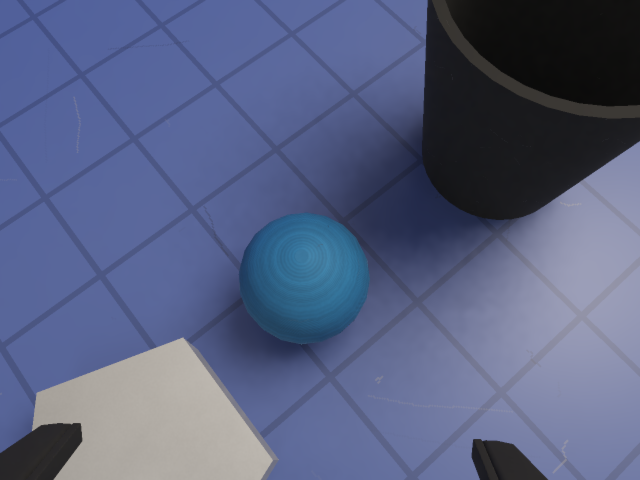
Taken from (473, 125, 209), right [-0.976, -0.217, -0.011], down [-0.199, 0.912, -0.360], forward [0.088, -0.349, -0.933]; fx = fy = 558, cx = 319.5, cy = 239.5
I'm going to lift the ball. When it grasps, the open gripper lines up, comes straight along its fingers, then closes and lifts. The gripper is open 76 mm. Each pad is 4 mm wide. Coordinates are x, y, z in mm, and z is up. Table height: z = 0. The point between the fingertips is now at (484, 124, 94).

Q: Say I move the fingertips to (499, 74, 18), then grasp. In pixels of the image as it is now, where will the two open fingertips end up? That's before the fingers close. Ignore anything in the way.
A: (181, 285) and (394, 292)

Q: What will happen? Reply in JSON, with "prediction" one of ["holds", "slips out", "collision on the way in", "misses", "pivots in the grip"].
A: {"prediction": "holds"}

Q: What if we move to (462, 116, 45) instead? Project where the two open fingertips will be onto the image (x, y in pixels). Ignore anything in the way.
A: (237, 426) and (510, 437)

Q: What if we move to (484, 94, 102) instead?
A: (122, 275) and (499, 288)

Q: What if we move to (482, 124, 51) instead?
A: (153, 439) and (439, 450)

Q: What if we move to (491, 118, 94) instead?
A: (56, 393) and (435, 408)

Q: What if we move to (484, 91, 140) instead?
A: (37, 174) and (581, 190)

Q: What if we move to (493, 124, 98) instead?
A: (28, 419) and (426, 435)
